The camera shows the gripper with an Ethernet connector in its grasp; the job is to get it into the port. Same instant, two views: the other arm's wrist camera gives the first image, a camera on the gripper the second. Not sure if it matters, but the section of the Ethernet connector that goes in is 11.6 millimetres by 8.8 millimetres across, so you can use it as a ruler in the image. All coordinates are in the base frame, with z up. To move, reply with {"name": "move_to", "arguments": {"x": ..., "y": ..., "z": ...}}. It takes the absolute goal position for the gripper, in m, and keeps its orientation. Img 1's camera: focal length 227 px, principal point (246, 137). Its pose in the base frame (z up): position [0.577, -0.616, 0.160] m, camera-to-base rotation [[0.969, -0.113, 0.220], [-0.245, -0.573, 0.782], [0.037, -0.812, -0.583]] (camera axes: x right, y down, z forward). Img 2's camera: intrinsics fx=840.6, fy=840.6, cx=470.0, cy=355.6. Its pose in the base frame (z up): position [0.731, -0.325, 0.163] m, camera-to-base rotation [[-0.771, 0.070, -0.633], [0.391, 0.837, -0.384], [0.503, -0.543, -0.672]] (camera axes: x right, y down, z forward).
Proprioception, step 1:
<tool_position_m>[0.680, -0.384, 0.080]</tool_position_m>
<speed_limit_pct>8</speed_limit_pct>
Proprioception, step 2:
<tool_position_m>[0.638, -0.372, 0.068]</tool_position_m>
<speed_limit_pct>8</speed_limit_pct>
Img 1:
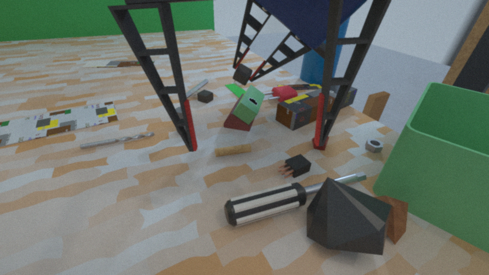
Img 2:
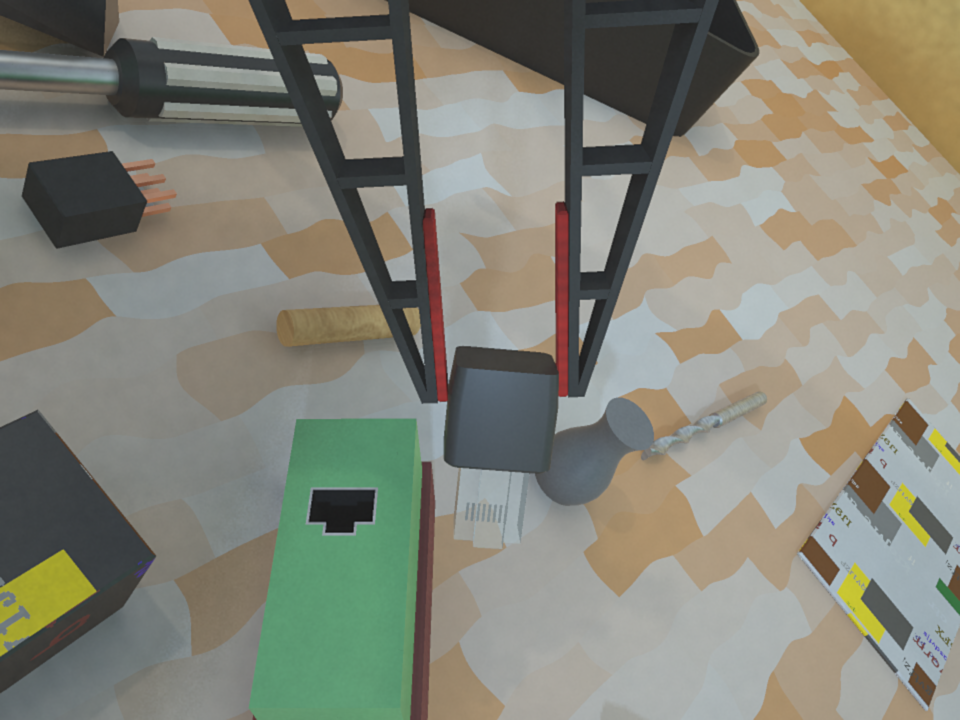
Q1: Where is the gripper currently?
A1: [0.638, -0.372, 0.068]
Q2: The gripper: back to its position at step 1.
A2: {"name": "move_to", "arguments": {"x": 0.680, "y": -0.384, "z": 0.080}}
